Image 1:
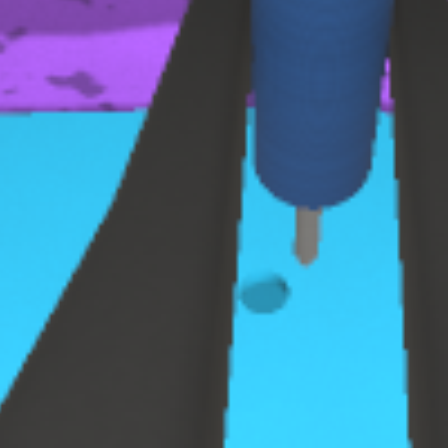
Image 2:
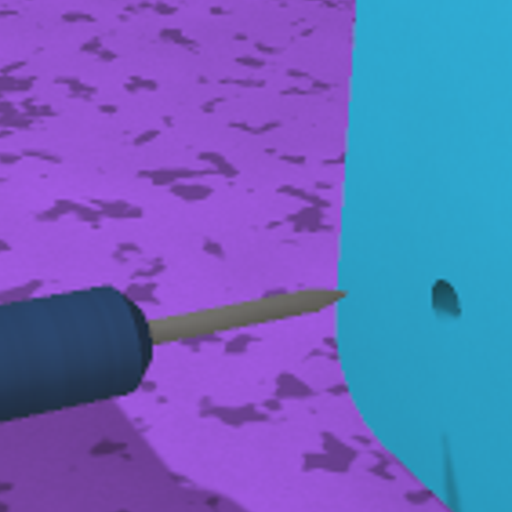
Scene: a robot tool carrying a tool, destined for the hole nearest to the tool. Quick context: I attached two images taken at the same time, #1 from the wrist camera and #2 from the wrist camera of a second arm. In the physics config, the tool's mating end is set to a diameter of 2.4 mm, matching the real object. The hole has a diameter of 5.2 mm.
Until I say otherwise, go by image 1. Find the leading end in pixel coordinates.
(305, 265)
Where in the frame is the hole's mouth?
(263, 292)
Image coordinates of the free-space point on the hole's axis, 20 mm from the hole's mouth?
(258, 210)
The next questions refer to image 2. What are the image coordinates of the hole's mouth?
(445, 304)
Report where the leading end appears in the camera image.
(346, 293)
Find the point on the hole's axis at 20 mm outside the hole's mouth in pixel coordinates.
(274, 348)
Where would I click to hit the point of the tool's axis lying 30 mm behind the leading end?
(60, 351)
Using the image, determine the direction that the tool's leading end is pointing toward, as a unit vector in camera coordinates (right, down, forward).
[0.81, -0.21, 0.54]
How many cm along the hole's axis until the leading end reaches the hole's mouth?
0.9 cm
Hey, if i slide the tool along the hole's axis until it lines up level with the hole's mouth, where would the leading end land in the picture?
(423, 275)
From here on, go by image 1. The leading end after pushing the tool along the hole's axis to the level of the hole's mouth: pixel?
(305, 301)
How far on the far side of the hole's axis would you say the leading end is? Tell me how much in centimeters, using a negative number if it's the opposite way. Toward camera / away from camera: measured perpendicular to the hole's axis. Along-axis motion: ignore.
-0.1
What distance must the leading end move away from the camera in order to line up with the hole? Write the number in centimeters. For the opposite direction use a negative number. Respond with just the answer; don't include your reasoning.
0.1
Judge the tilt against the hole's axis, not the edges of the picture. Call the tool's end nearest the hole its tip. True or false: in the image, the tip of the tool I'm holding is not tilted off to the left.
False
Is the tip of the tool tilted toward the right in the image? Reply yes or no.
no
